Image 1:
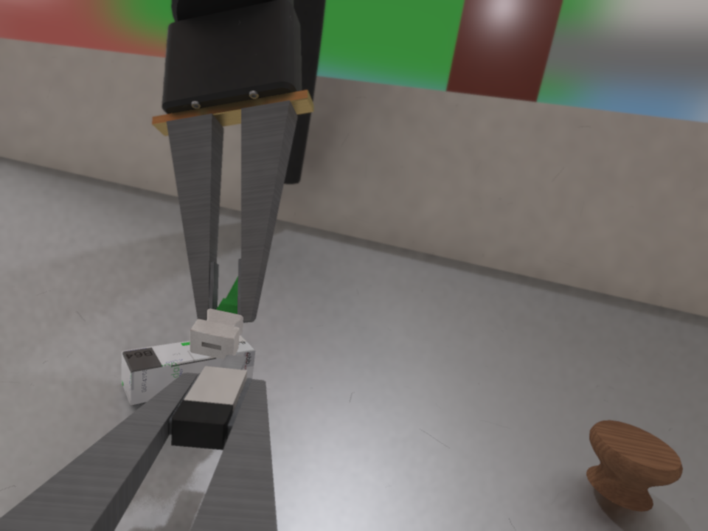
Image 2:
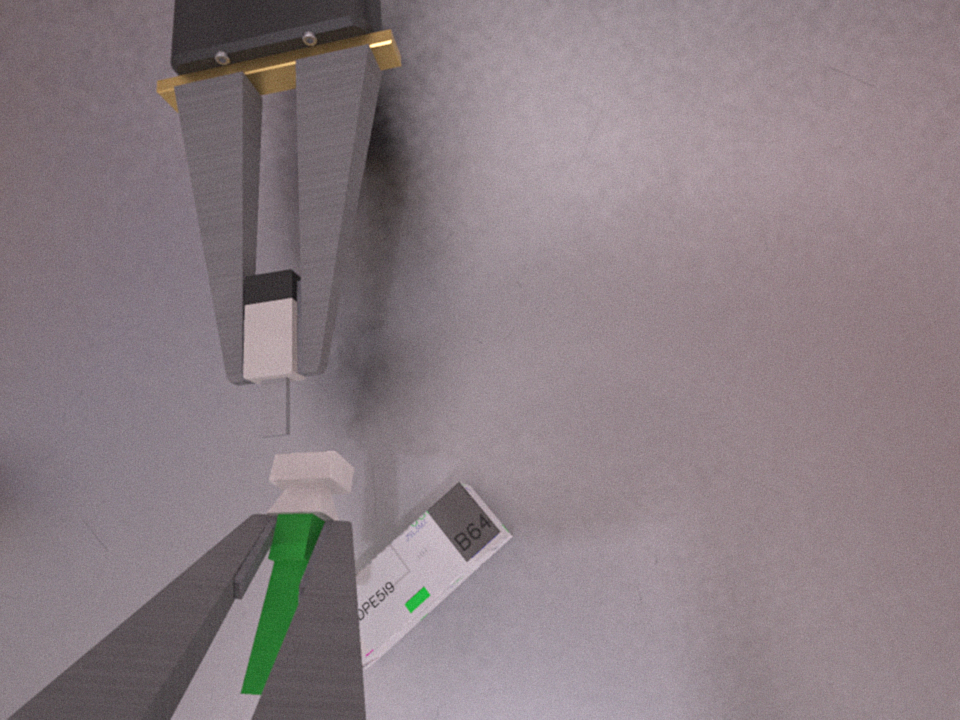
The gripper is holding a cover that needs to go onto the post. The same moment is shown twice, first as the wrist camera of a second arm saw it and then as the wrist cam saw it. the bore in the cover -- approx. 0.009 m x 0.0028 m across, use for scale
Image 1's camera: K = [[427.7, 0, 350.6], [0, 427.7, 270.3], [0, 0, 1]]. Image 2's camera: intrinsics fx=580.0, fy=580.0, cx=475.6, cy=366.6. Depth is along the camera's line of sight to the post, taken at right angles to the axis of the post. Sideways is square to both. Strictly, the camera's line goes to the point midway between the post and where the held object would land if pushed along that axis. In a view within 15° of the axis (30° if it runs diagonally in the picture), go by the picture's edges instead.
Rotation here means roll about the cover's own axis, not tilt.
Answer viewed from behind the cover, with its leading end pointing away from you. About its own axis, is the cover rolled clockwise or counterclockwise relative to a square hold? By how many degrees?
20.6° counterclockwise
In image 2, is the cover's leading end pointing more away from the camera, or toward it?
Away
